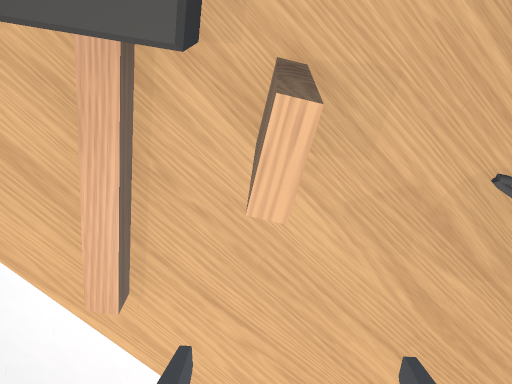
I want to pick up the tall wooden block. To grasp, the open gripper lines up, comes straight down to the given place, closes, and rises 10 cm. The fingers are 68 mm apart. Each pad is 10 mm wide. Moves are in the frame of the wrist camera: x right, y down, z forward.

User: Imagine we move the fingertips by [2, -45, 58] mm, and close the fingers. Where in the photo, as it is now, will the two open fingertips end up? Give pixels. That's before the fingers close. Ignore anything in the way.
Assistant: [215, 211] and [361, 216]

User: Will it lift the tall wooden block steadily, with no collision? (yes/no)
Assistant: no
